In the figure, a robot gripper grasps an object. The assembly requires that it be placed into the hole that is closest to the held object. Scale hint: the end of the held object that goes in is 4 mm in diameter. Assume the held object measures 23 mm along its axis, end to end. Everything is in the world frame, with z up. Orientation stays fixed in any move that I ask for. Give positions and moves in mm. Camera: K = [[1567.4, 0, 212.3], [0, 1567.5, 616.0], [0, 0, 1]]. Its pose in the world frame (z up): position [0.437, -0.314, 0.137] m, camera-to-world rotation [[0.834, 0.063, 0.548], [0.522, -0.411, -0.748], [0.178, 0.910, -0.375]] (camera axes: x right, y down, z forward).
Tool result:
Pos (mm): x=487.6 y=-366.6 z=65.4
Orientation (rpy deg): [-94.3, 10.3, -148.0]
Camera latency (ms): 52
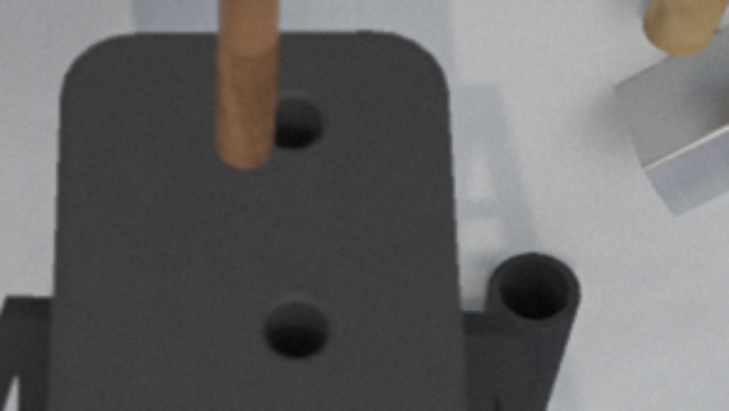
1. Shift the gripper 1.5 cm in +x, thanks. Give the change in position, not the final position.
x=15.0 y=0.0 z=0.0
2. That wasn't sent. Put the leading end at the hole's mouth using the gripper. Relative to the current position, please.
x=17.0 y=-17.9 z=0.3
